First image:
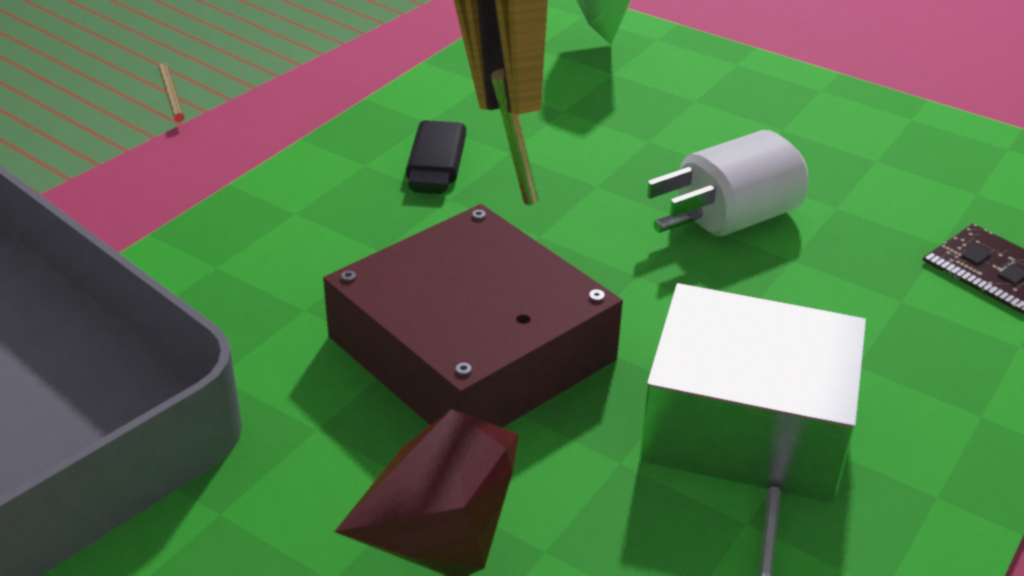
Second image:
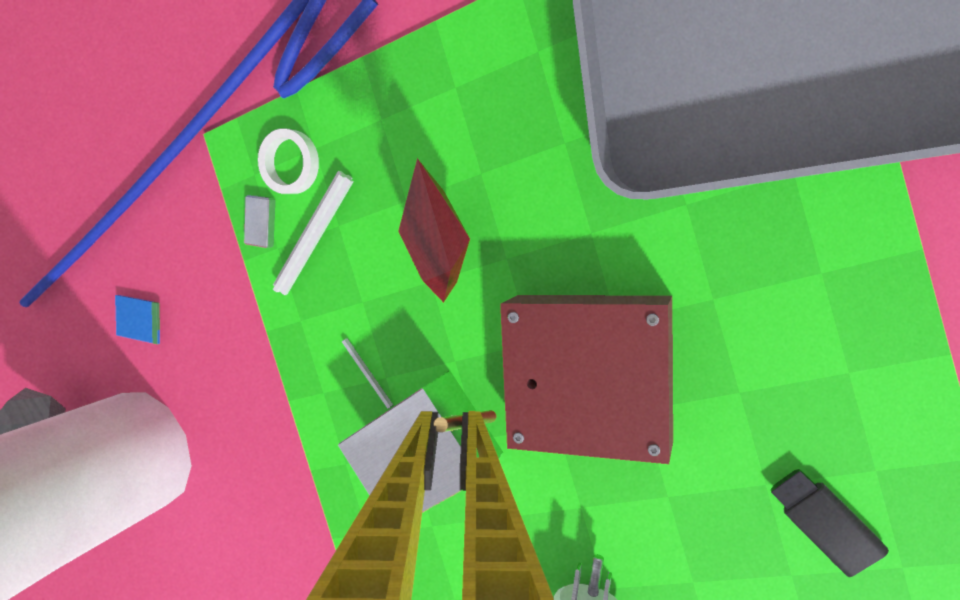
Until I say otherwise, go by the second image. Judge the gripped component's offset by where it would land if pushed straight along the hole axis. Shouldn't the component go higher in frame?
No
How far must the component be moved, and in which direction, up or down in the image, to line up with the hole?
0.8 mm down
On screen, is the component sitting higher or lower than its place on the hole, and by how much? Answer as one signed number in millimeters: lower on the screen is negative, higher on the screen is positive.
+0.8 mm
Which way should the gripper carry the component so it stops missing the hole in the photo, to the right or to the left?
It should carry it to the right.
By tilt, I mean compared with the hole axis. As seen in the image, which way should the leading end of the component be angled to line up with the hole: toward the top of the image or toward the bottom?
top
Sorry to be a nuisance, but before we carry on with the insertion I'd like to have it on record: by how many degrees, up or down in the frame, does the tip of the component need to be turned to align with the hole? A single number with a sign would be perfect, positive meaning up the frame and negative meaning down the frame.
+16°
